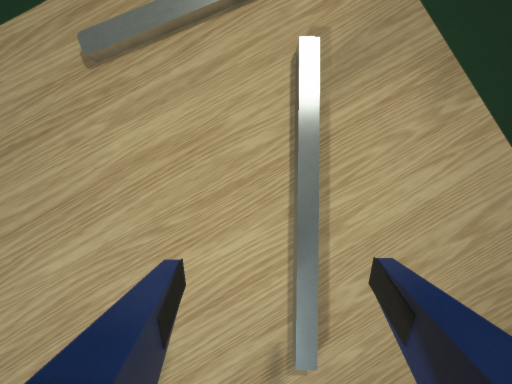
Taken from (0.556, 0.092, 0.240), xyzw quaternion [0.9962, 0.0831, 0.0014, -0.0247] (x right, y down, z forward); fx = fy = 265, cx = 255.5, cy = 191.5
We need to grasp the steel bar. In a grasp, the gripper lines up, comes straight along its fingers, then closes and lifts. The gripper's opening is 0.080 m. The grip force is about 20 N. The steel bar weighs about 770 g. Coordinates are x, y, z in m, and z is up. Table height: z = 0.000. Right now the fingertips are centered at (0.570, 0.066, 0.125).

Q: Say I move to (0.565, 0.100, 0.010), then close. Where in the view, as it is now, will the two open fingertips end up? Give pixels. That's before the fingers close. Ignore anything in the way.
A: (220, 197) and (312, 197)

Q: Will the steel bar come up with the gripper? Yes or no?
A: No

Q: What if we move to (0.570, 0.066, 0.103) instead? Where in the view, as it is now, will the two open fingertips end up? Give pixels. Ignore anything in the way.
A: (195, 261) and (351, 259)
